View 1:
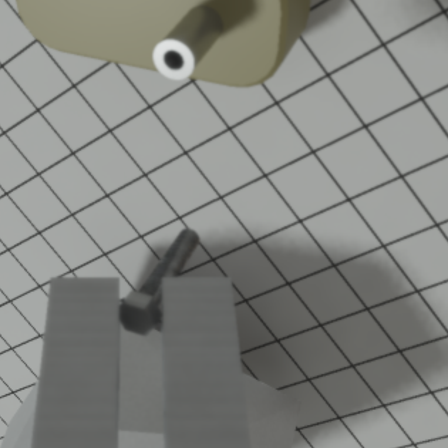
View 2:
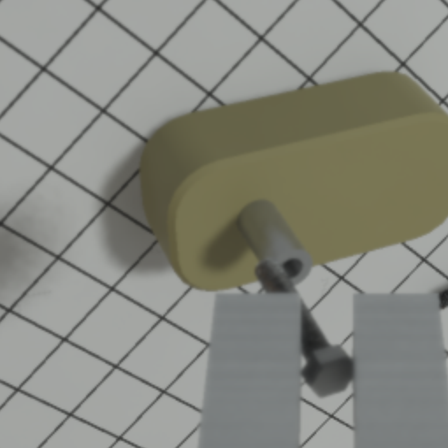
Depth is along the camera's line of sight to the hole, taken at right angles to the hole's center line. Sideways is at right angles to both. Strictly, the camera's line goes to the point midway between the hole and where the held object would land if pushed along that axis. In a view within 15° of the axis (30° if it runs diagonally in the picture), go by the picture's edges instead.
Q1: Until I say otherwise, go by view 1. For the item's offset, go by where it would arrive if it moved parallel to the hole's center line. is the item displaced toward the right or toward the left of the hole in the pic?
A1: toward the right

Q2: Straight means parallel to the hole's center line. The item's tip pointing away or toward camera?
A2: away

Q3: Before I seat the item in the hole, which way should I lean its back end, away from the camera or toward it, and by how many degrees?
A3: Away from the camera, by 2 degrees.

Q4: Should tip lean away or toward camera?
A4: toward

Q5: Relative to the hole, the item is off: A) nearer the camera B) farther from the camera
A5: B

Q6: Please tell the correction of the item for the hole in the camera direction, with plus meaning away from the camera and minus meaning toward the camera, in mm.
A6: -9.1 mm
